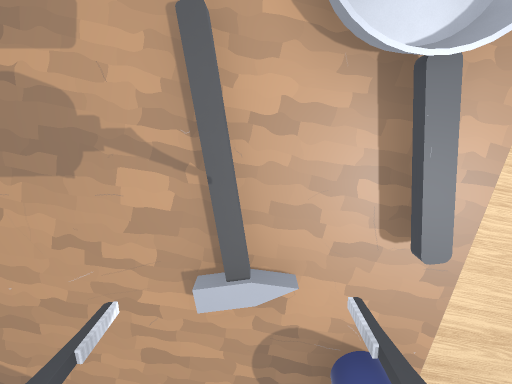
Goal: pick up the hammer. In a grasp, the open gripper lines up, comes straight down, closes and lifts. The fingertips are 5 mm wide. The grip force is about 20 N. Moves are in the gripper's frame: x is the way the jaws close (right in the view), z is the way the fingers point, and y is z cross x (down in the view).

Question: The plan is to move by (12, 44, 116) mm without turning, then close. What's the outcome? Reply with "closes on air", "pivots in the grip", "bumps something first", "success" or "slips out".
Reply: success

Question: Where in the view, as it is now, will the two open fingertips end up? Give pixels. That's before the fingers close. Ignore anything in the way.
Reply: (207, 262) and (313, 260)
